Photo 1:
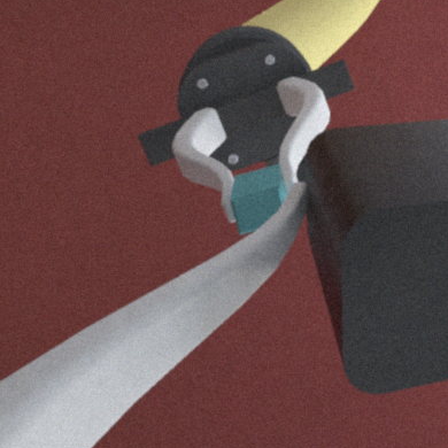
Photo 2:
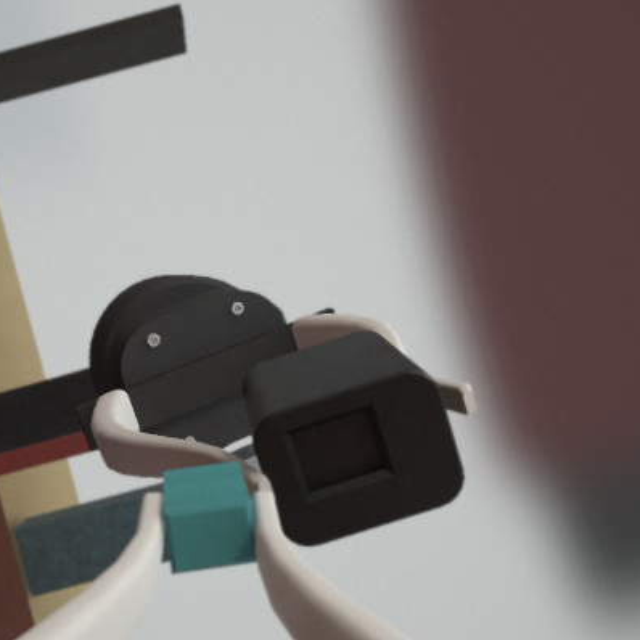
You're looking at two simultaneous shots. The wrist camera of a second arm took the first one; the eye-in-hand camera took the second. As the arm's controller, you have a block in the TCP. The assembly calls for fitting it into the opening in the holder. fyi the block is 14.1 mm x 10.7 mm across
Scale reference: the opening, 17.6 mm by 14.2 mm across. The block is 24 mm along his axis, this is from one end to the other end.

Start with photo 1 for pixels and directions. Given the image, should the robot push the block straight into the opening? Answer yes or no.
No. Swing the block's rear end 3° left and 3° to the near side, pivoting on its leading end. Turn it 11° counterclockwise, as seen from its rear end. Move the block 29.5 mm right and 2.2 mm to the near side. Then slide it straight in.
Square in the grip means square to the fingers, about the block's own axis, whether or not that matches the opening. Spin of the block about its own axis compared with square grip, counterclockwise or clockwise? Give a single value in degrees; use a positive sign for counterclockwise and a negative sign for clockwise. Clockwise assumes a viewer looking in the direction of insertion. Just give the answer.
7
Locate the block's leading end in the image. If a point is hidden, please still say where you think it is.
(259, 211)
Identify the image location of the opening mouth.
(375, 198)
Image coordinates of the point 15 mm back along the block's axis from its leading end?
(261, 193)
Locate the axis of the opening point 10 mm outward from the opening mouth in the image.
(367, 184)
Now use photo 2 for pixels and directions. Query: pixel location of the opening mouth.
(338, 454)
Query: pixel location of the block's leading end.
(204, 492)
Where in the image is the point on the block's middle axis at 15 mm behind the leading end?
(208, 519)
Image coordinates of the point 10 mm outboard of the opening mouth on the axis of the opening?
(346, 469)
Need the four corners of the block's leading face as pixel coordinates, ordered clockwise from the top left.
(168, 473), (234, 464), (239, 510), (174, 519)
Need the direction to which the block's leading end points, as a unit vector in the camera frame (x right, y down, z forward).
[-0.05, -0.12, 0.99]
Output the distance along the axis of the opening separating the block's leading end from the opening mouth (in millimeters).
24.6
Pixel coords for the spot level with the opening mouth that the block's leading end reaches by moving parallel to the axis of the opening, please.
(204, 450)
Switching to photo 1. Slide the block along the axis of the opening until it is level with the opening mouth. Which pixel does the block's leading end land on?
(263, 251)
